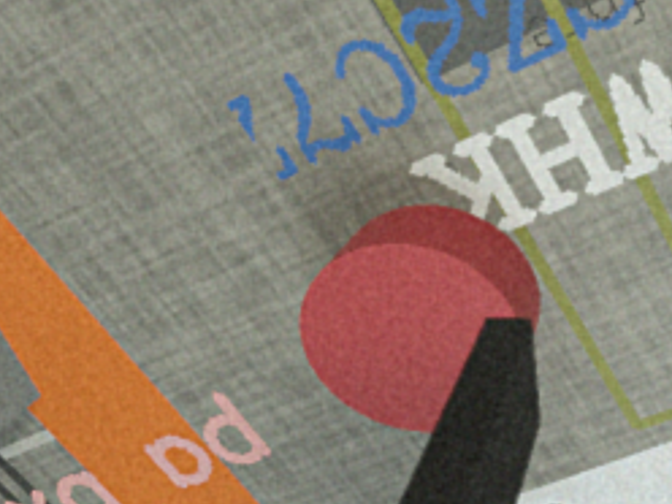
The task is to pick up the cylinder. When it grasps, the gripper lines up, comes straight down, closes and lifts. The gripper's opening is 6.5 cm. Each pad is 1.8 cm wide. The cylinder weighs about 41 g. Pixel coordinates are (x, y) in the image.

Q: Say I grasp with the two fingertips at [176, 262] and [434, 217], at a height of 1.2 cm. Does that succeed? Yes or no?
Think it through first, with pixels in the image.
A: Way in: a finger hits the cylinder at [449, 254].
Answer: No
